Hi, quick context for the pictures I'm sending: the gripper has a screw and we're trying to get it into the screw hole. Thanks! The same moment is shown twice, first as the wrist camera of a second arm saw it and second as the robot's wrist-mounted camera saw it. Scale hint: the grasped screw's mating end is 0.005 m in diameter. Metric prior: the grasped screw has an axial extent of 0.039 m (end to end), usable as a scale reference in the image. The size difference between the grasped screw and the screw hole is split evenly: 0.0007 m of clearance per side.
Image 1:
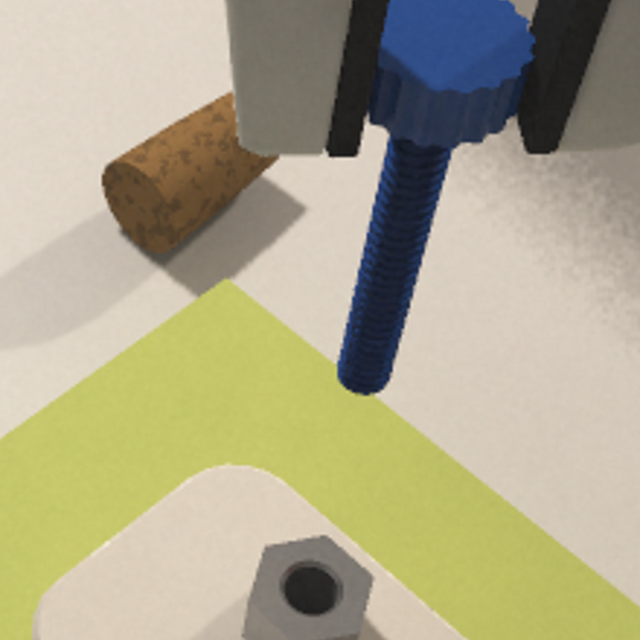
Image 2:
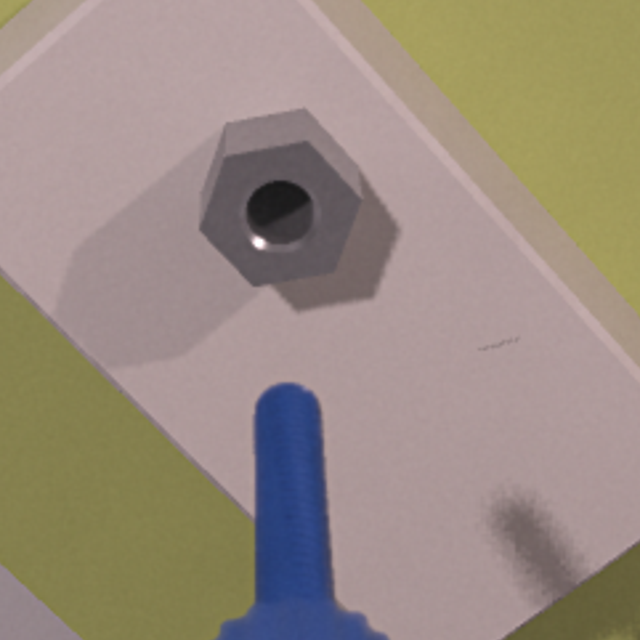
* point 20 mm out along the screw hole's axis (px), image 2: [283, 305]
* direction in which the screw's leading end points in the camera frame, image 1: [0.01, 0.57, 0.82]
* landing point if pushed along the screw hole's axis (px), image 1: [310, 583]
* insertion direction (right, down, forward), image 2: [-0.01, -0.39, 0.92]
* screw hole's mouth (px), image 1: [311, 588]
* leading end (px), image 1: [362, 375]
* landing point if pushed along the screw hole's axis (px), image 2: [280, 208]
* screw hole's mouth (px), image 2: [280, 215]
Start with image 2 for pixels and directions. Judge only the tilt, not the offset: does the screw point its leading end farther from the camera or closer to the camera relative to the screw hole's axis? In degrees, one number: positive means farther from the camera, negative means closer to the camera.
0
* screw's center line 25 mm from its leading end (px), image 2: [294, 600]
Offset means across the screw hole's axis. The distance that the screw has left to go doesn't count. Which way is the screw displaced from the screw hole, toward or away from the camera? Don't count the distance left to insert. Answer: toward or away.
toward
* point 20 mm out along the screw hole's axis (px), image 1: [334, 496]
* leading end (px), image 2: [287, 410]
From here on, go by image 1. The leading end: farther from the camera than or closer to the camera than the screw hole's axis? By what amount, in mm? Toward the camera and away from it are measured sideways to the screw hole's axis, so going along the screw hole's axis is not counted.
farther, 1 mm
